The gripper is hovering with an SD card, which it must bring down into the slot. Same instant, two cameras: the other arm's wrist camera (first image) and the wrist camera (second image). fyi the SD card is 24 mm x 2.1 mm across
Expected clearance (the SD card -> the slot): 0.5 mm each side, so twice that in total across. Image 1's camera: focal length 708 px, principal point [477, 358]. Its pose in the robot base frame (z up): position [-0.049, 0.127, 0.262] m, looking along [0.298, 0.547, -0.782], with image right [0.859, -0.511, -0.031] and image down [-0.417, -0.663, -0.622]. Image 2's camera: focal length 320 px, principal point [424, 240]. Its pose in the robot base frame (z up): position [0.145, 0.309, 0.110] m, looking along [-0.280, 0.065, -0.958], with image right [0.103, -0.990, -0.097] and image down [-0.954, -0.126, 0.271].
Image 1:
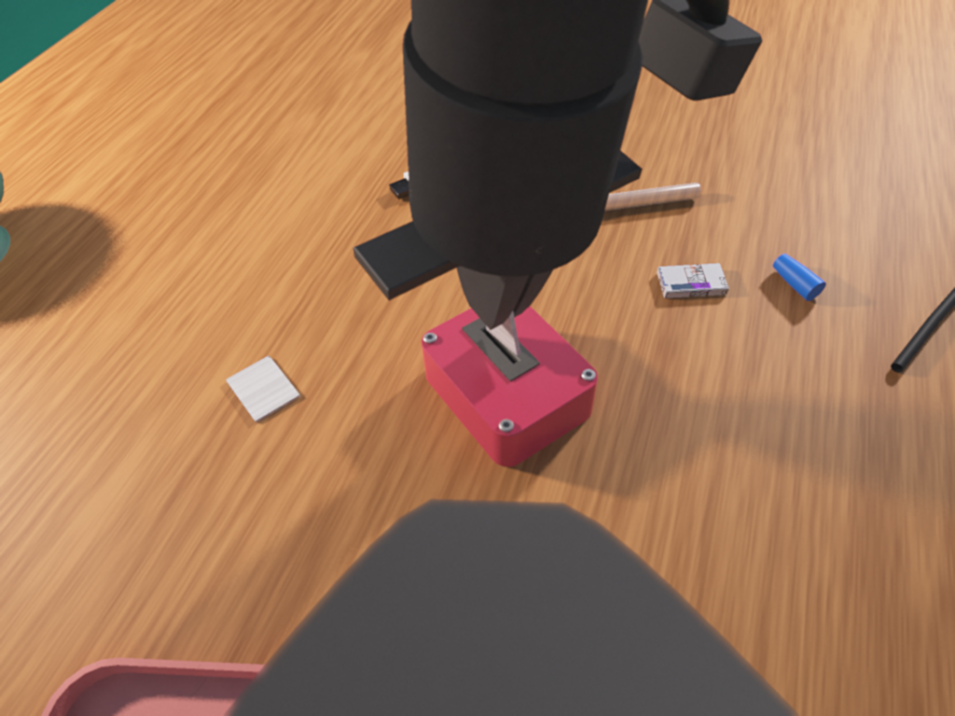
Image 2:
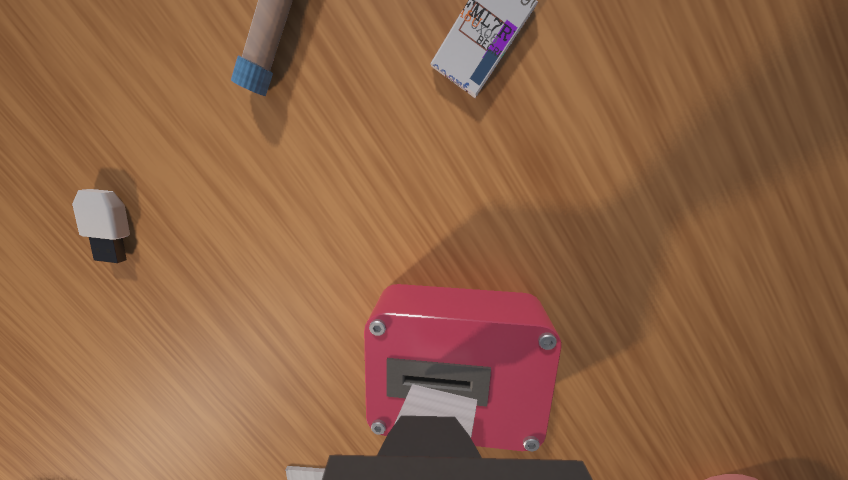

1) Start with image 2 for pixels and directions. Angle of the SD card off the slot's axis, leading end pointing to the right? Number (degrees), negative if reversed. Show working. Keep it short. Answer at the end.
Leading end at [443, 393]
10 mm back along its center line: [437, 415]
If it were straight, that would be at [442, 415]
The difference has a component of 5.6 px to the left
At about 3.02 px/mm, that's 5.6 / 3.02 = 1.9 mm
Its tail end leans asin(1.9 / 10) = 11° that way, so its leading end points to the right
Final answer: 11
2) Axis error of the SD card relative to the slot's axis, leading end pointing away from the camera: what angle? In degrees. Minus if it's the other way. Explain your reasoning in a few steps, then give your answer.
Leading end at [443, 393]
10 mm back along its center line: [437, 415]
If it were straight, that would be at [442, 415]
The difference has a component of 1.1 px further from the camera
At about 2.44 px/mm, that's 1.1 / 2.44 = 0.5 mm
Its tail end leans asin(0.5 / 10) = 3° that way, so its leading end points nearer to the camera
Final answer: -3
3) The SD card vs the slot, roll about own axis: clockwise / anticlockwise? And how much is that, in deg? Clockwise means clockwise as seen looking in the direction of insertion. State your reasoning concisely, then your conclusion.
Across its leading end, its midline runs from [412, 386] to [477, 401]
Matched to the slot, that would run from [412, 386] to [477, 401]
So it's rolled about 0°
Final answer: 0°
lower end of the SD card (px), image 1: [503, 341]
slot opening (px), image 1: [499, 344]
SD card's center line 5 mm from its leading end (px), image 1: [501, 333]
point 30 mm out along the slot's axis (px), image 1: [499, 300]
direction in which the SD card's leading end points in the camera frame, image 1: [0.17, 0.71, 0.68]
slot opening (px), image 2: [437, 383]
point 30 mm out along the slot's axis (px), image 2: [431, 456]
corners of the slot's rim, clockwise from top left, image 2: [404, 376], [470, 382], [470, 389], [404, 383]
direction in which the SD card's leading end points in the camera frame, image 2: [0.28, -0.29, 0.91]
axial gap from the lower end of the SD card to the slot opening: 5.1 mm
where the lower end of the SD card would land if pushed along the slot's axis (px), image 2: [444, 383]
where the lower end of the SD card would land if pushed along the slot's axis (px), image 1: [503, 348]
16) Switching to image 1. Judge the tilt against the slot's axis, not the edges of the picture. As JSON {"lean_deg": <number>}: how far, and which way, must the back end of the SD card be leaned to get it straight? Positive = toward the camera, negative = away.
{"lean_deg": 7}
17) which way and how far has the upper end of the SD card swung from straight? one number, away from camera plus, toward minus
+7°
